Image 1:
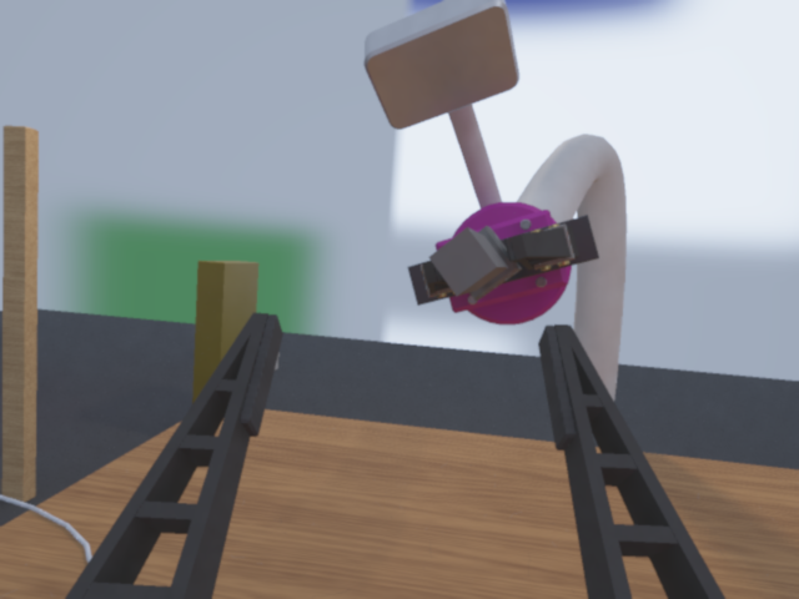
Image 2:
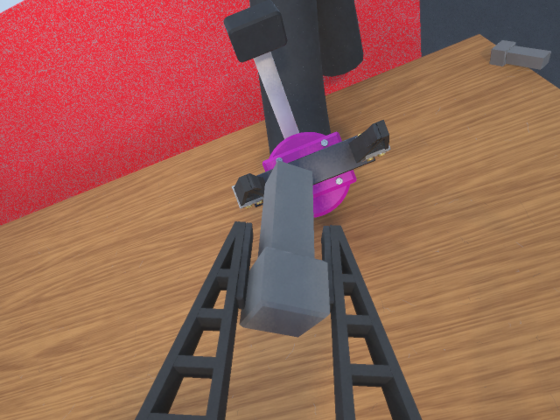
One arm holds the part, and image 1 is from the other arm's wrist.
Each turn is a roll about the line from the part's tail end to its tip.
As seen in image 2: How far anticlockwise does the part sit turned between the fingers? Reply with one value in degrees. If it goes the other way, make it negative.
-21

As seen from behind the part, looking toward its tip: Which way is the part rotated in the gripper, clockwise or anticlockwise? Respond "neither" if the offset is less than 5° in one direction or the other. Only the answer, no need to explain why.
clockwise

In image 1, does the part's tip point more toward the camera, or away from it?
toward
